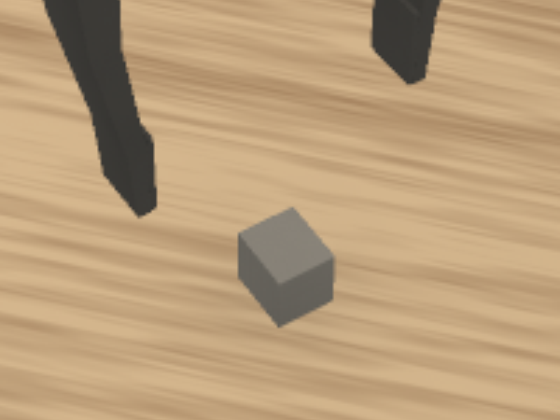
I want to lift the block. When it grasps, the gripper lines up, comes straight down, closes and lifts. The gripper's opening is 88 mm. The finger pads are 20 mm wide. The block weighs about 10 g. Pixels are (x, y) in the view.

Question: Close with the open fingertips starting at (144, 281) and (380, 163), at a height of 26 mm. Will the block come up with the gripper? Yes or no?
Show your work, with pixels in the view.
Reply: Way in: clear.
Between the pads: nothing. They close 4 mm short of it.
Answer: No
